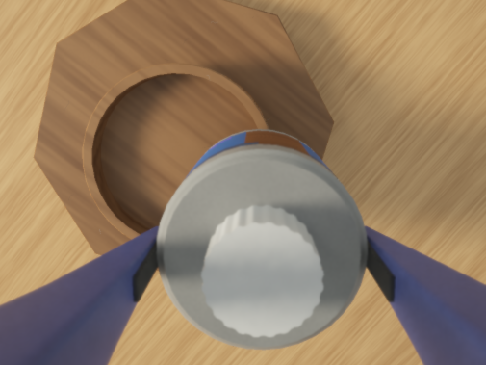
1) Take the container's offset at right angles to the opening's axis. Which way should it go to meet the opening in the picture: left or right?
Left
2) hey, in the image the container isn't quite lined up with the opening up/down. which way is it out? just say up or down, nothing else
down
